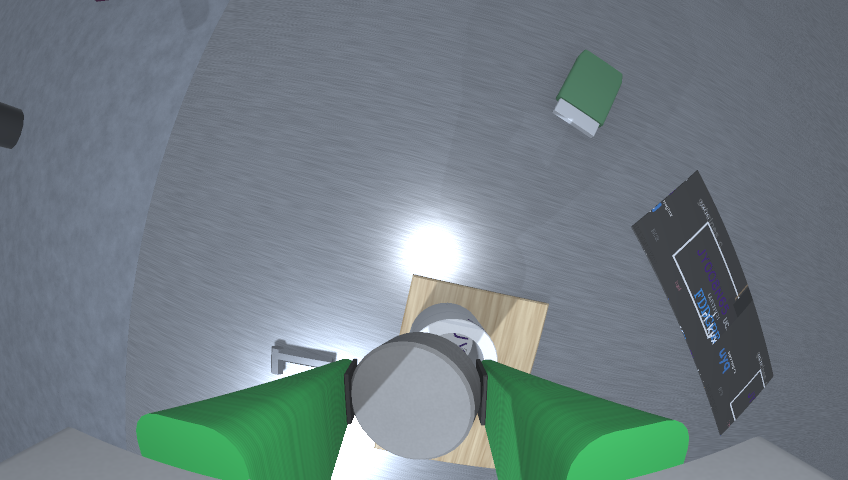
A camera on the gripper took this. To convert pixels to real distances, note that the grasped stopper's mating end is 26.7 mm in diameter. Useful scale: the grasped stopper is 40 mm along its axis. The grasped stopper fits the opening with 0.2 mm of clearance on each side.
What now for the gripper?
Tilt the grasped stopper's back end 17 degrees to the right and 3 degrees further from the camera, pivoting on its leading end. Shift the grasped stopper 3 mm to the right and 5 mm further from the camera. Then slide it straight in.
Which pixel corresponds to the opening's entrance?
(451, 364)
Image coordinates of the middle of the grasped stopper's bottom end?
(442, 365)
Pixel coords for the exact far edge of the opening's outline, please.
(457, 393)
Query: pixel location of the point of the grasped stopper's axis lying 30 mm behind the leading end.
(418, 393)
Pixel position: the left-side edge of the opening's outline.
(419, 370)
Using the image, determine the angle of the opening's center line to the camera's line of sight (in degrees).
18 degrees
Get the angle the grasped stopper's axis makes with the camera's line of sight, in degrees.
23 degrees
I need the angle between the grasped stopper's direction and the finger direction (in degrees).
17 degrees
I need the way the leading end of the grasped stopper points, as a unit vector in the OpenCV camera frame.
[0.29, 0.02, 0.96]
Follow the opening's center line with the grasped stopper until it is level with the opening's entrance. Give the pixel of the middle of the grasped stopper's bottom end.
(441, 355)
